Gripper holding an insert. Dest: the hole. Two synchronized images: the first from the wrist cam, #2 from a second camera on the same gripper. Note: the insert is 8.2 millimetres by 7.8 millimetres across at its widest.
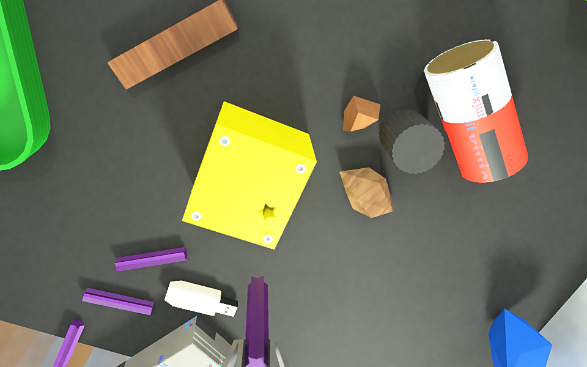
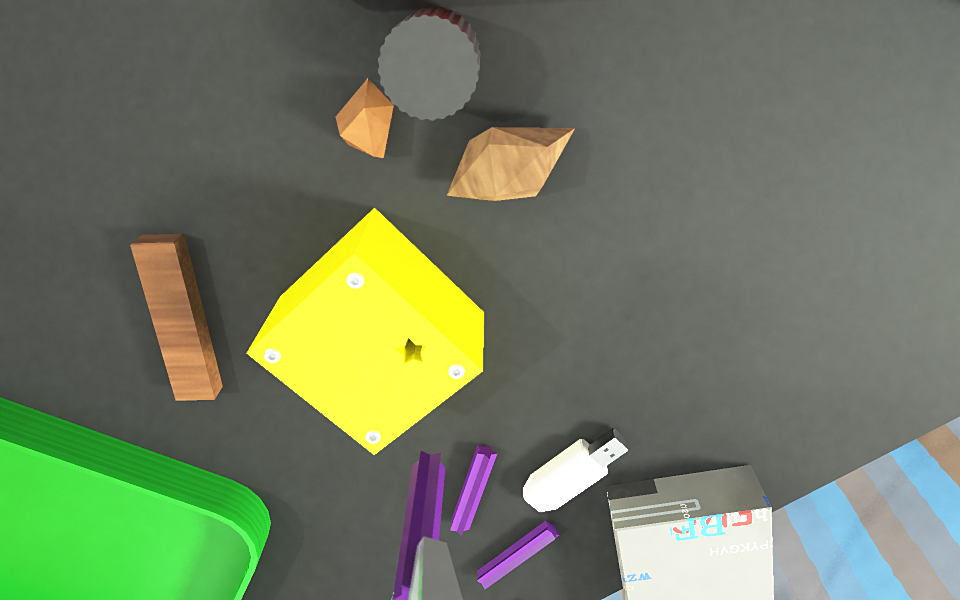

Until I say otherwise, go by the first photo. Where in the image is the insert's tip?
[257, 282]
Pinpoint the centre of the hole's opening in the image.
[267, 212]
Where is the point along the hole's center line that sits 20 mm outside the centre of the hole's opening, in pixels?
[268, 235]
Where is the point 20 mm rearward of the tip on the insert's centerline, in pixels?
[257, 318]
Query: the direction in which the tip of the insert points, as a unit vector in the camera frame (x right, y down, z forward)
[-0.07, -0.45, 0.89]
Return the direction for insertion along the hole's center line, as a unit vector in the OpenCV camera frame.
[-0.07, -0.45, 0.89]
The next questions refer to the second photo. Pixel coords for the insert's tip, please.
[429, 462]
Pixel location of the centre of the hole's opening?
[411, 351]
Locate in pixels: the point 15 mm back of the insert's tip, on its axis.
[424, 505]
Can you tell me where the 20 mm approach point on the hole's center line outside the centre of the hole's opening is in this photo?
[403, 391]
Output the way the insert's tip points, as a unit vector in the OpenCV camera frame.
[0.02, -0.46, 0.89]
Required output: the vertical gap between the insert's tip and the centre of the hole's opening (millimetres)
37.9 mm
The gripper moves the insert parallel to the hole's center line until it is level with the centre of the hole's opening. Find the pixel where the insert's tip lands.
[439, 377]
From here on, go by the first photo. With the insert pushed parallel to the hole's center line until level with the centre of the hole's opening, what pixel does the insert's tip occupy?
[258, 231]
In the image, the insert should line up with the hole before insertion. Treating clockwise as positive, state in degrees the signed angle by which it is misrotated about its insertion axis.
-22°
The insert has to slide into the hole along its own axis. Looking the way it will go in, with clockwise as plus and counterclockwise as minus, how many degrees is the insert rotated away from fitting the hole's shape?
-22°
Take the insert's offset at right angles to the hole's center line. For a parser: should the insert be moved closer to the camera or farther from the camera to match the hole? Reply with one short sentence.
It should be moved closer to the camera.
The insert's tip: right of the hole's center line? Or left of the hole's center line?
Left
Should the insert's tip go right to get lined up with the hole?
Yes
